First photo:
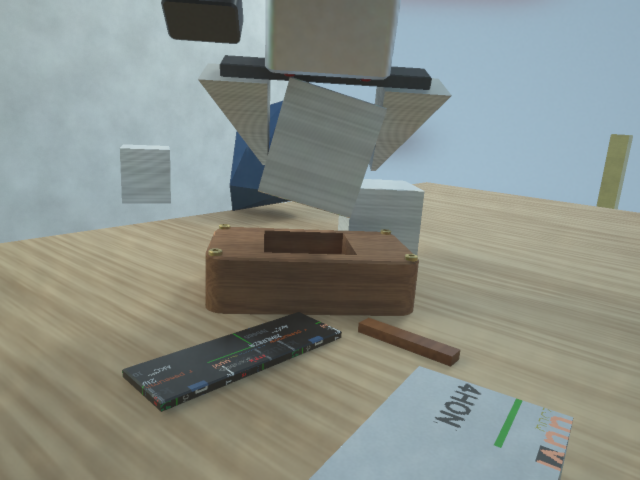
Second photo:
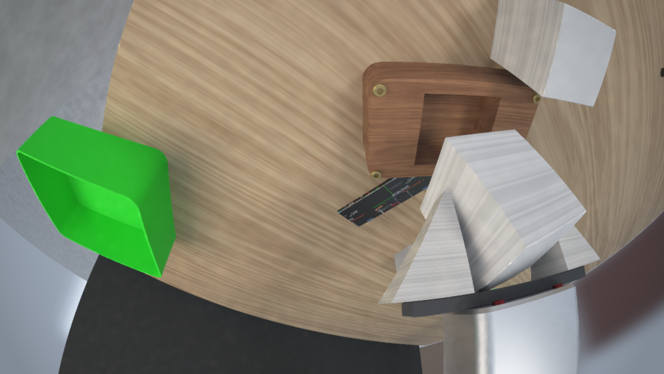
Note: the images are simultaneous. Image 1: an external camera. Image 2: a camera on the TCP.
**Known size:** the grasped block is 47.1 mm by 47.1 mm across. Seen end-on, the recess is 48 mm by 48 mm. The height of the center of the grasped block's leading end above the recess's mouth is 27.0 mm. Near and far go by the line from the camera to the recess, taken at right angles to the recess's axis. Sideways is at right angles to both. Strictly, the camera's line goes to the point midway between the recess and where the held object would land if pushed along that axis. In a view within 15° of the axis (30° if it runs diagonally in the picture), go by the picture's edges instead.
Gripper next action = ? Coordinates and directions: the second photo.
Swing the grasped block's tail end 8° left and 12° to the near side, pivoting on its leading end. Turn it 4° counterclockwise, as seen from its tail end. Shift the grasped block 6 mm right and 2 mm to the near side. Then slide it straight in.
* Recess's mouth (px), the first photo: (307, 241)
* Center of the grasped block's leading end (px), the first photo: (304, 195)
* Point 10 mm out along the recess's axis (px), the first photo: (308, 224)
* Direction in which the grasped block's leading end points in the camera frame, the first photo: [-0.30, 0.91, 0.27]
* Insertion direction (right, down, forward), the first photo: [-0.06, 0.97, 0.25]
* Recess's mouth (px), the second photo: (457, 132)
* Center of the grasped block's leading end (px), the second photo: (468, 169)
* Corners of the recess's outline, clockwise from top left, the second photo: (424, 93), (501, 97), (480, 162), (414, 165)
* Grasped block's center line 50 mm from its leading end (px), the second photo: (523, 249)
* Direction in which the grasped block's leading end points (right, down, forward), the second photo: [-0.23, -0.71, 0.66]
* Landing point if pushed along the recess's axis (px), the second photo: (450, 139)
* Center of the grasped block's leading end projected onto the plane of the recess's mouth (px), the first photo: (301, 243)
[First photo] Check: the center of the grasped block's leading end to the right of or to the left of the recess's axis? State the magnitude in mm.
Left, 3 mm
